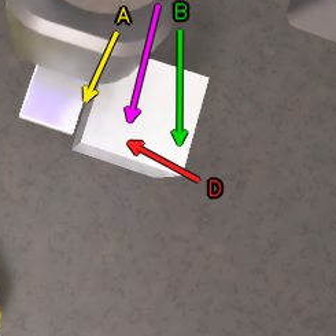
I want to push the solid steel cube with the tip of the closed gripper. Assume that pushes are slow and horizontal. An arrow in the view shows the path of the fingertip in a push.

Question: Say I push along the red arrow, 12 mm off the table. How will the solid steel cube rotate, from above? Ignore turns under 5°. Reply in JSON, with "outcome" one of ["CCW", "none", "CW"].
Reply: {"outcome": "CW"}
